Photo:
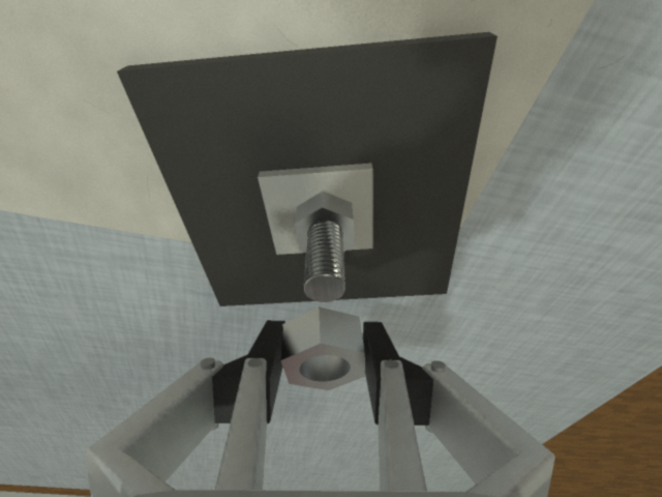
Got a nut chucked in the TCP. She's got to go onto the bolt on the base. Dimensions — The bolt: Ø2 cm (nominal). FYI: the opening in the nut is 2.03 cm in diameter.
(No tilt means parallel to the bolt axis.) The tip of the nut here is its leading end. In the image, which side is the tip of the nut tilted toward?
Left
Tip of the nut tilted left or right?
Left
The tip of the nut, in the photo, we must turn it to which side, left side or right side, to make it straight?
right
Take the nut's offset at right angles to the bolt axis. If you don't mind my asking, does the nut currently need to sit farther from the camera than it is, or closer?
closer
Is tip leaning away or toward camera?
toward
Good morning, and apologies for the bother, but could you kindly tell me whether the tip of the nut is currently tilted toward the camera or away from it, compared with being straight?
Toward
